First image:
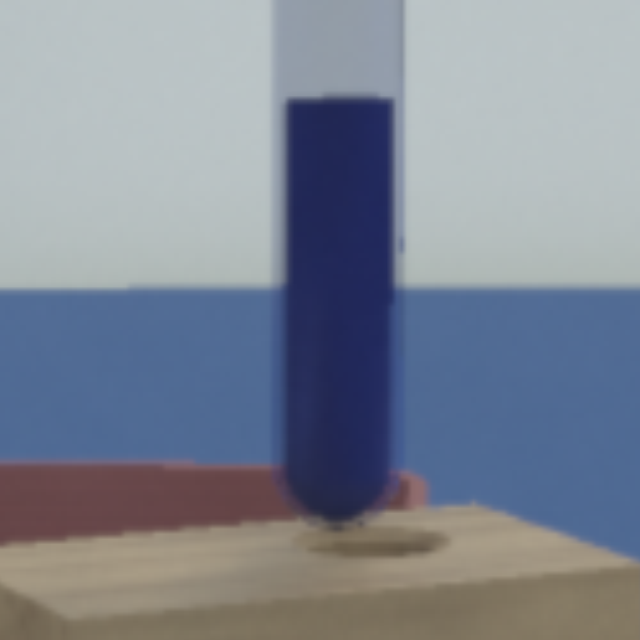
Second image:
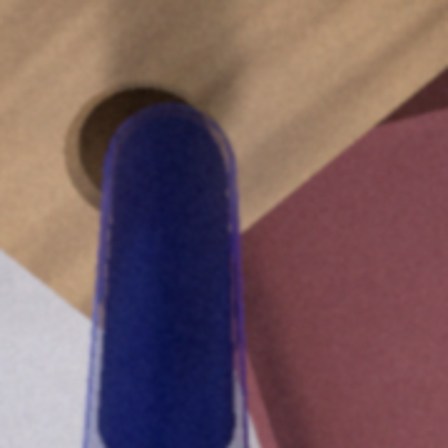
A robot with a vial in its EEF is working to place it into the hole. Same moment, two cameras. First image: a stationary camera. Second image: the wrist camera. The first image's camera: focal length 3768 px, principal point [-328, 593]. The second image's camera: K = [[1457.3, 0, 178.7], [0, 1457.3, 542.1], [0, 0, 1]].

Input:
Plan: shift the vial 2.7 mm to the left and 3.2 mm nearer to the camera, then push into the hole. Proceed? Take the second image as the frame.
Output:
Not yet. That move goes the wrong way. Shift the vial 2.7 mm to the left and 3.2 mm further from the camera. Then guide it straight in.
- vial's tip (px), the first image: [336, 528]
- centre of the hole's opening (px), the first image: [371, 541]
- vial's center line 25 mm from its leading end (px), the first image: [338, 294]
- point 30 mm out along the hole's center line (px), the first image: [373, 262]
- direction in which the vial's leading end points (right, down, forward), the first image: [0.03, 0.98, 0.21]
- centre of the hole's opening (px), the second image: [144, 156]
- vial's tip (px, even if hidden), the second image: [171, 139]
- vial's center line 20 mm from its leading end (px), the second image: [169, 249]
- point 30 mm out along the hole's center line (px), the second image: [137, 328]
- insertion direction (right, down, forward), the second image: [0.00, -0.71, 0.70]
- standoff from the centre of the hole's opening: 1.8 mm
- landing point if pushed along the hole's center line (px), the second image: [171, 130]
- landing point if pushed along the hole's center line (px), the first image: [336, 545]
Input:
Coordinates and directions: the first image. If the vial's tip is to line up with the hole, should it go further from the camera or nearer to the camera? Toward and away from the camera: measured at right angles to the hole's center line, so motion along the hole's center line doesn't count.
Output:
further
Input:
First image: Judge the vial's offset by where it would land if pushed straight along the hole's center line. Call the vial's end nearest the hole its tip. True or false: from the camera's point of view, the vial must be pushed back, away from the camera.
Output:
True
